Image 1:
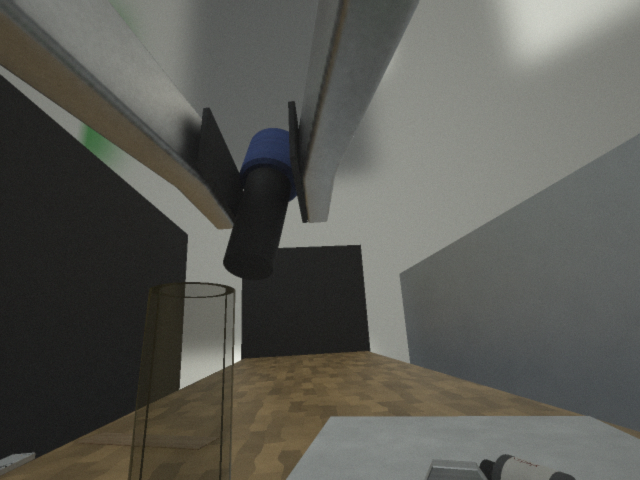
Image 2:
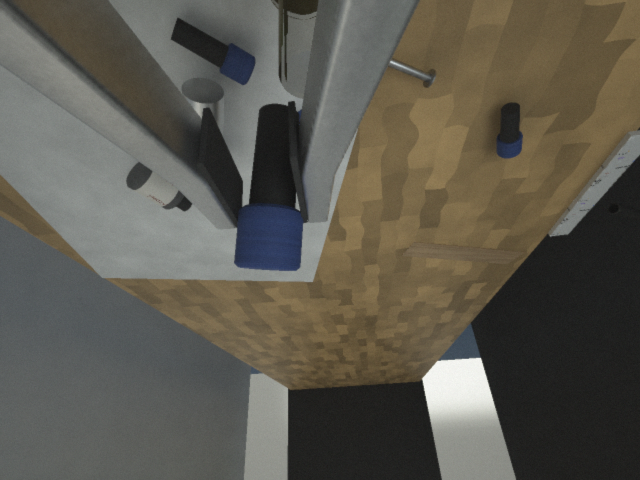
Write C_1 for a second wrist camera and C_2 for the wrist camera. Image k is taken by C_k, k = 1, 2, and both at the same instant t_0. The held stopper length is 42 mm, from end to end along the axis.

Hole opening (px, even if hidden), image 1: [194, 290]
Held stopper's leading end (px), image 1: [248, 266]
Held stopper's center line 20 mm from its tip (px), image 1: [264, 202]
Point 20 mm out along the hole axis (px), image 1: [200, 198]
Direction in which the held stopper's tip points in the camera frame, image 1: [-0.08, 0.78, -0.62]
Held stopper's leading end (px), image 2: [279, 114]
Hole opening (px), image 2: [308, 74]
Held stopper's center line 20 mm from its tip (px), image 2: [273, 185]
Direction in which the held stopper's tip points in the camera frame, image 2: [0.06, -0.99, 0.14]
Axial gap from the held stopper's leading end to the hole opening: 6.1 mm
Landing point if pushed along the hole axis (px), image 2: [279, 99]
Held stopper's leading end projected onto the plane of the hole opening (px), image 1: [247, 294]
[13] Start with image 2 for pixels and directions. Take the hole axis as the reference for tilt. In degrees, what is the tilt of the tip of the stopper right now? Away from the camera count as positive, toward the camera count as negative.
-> -20°
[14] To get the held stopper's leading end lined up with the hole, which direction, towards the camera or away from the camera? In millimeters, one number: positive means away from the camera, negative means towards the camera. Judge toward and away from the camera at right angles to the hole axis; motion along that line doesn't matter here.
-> -7.9
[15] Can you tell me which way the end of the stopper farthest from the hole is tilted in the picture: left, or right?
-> Left
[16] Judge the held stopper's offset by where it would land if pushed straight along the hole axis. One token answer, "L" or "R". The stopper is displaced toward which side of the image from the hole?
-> L
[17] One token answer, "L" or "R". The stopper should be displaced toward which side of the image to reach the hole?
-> R
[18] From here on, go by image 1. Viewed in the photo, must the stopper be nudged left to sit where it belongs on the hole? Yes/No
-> Yes
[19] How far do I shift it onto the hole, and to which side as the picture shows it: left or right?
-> 10.5 mm to the left
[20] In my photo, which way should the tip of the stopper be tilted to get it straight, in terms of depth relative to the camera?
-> Away from the camera
